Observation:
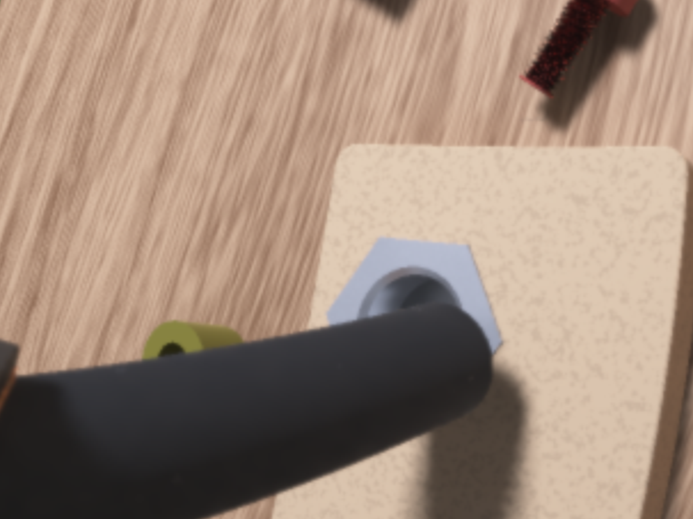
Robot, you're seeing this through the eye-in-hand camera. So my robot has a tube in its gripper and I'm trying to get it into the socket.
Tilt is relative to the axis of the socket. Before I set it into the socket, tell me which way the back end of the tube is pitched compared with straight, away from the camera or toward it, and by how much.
Away from the camera by 4°

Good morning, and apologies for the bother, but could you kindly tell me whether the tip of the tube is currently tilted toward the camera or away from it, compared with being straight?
Toward

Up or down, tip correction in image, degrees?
Down 10°

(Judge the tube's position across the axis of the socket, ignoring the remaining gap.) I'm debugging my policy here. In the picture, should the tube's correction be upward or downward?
Upward

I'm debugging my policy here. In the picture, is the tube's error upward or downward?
Downward

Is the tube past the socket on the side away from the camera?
No

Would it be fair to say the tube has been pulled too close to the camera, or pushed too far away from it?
pulled
